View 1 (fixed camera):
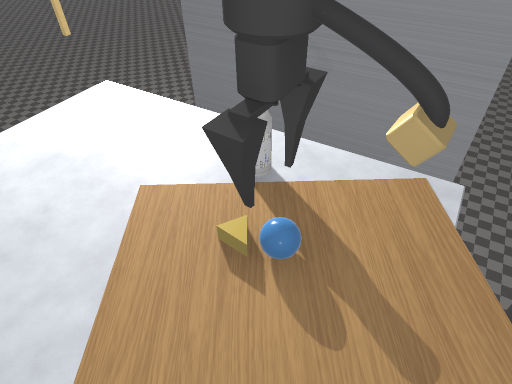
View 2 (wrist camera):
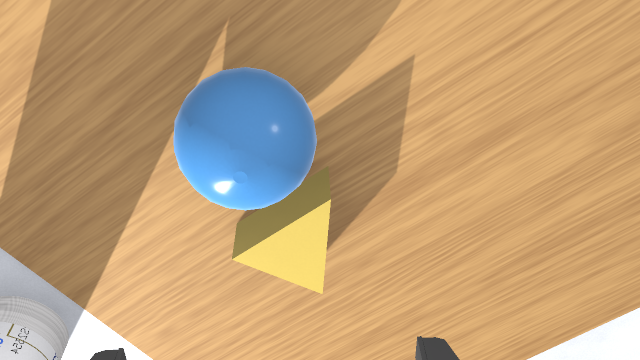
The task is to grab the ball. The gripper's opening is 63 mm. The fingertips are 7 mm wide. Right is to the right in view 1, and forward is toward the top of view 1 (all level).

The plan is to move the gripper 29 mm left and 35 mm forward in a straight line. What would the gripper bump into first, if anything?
Nothing
